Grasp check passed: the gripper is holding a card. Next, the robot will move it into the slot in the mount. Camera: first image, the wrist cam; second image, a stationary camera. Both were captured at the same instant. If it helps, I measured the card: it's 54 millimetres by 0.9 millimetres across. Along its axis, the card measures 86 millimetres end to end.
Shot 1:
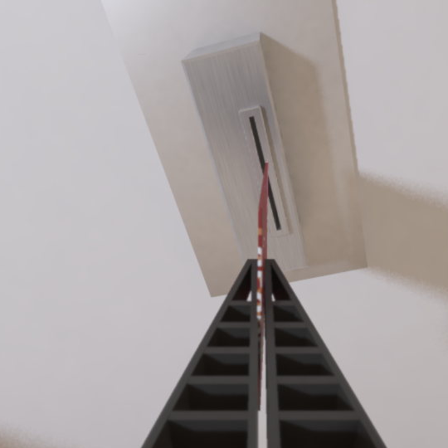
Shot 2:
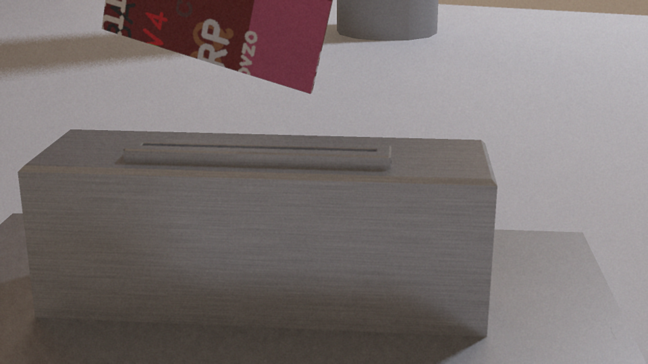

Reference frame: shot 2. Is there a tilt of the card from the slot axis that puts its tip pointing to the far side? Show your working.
If it were straight, the card would be seen about 78° from end-on
It's seen about 75° from end-on
Its tail end leans 78 - 75 = 3° to the near side, so its tip points to the far side
So: yes
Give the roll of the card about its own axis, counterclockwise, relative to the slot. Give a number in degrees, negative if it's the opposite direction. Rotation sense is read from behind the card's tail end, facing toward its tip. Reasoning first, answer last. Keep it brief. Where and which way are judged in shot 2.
Across its tip, its midline runs from (107, 30) to (305, 92)
Matched to the slot, that would run from (96, 35) to (311, 86)
So it's rolled about 14° clockwise
So: -14
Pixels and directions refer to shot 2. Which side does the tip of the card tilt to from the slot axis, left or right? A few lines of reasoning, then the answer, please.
Tip at (203, 60)
10 mm back along its center line: (211, 18)
If it were straight, that would be at (202, 17)
The difference has a component of 9.2 px right
At about 4.43 px/mm, that's 9.2 / 4.43 = 2.1 mm
Its tail end leans asin(2.1 / 10) = 12° that way, so its tip points left
So: left
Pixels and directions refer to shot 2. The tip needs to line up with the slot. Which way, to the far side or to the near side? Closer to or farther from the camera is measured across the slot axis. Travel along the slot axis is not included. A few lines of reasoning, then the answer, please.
Shot 2: tip at (203, 60), slot at (258, 146)
Shot 1: tip at (266, 223), slot at (266, 177)
Let g be the gap along the axis, d the offset away from shot 2's camera, and s the offset to the right in shot 2
s ≈ -11.8 mm
In shot 2 it looks 20.2 mm out along the axis: 0.96 g + 0.29 d + 0.01 s = 20.2
In shot 1 it looks -0.4 mm across the axis (right is positive): -0.92 d - 0.39 s = -0.4
Solving: g = 19.5 mm, d = 5.4 mm
So: near side
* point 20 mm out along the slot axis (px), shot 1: (266, 195)
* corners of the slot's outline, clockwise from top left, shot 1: (248, 118), (253, 116), (281, 229), (276, 230)
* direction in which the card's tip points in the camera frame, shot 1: [0.04, -0.32, 0.95]
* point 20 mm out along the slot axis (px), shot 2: (255, 62)
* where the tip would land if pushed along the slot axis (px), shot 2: (207, 141)
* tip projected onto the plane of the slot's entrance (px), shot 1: (265, 204)
